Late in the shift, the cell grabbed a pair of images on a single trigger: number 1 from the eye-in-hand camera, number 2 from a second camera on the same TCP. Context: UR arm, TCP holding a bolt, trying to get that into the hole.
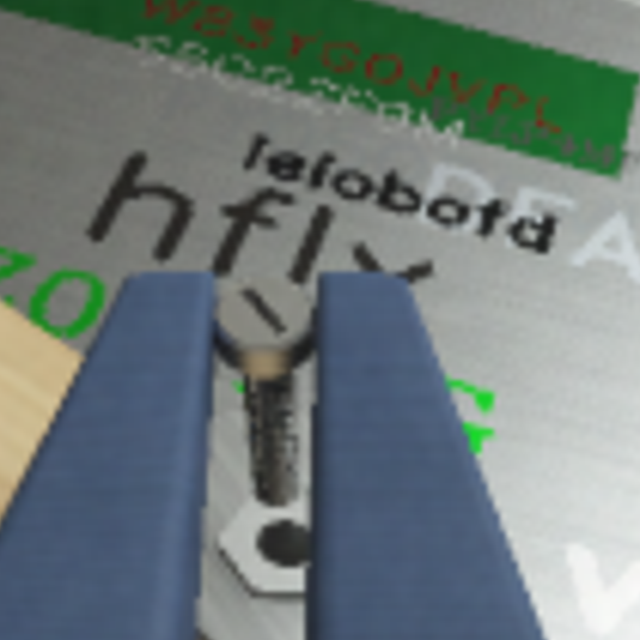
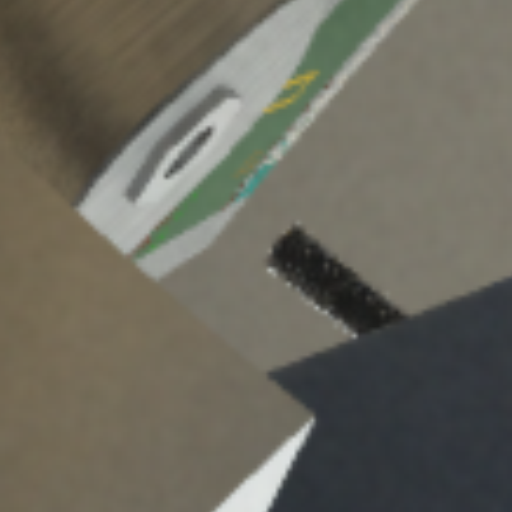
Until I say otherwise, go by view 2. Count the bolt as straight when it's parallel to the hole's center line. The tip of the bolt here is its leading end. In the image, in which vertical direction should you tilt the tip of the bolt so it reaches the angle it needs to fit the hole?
Up
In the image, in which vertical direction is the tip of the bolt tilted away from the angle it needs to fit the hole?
Down
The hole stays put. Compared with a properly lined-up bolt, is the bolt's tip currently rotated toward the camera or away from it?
The tip is rotated 9° away from the camera.
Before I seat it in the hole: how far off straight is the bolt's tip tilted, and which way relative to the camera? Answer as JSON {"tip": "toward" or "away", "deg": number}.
{"tip": "away", "deg": 9}
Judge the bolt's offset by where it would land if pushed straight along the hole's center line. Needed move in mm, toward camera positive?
-3.4 mm
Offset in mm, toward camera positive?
3.4 mm
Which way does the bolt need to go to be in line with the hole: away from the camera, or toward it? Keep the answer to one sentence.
It needs to go away from the camera.
